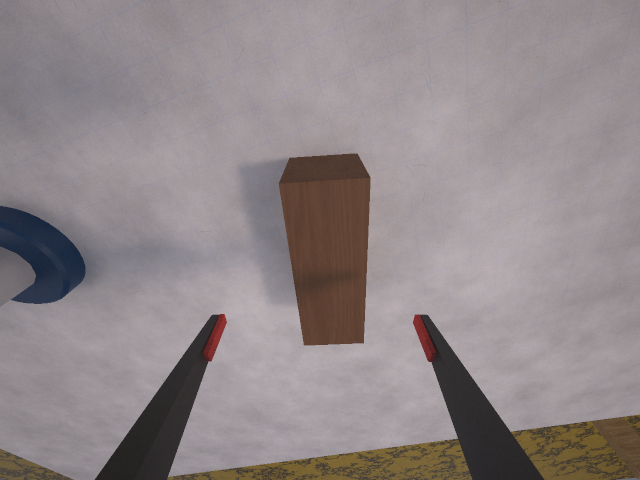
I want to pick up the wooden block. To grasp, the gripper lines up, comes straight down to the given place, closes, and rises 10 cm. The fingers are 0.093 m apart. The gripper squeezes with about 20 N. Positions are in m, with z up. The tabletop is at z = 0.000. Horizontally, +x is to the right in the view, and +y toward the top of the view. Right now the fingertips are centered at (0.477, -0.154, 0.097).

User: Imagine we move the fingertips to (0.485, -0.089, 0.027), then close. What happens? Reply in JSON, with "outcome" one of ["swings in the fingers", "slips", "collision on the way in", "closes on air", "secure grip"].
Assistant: {"outcome": "closes on air"}

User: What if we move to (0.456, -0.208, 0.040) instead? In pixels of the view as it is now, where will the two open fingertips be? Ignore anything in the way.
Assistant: (235, 308) and (351, 308)

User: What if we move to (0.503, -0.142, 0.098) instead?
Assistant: (275, 301) and (473, 301)

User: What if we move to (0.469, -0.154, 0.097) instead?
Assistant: (209, 317) and (397, 317)

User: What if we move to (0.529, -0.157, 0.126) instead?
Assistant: (332, 380) and (563, 381)

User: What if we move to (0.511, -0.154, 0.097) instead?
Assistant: (294, 317) and (481, 317)

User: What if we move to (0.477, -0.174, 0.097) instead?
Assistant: (232, 343) and (405, 343)

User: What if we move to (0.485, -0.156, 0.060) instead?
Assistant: (258, 273) and (406, 273)

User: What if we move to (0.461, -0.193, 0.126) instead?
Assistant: (189, 421) and (383, 421)
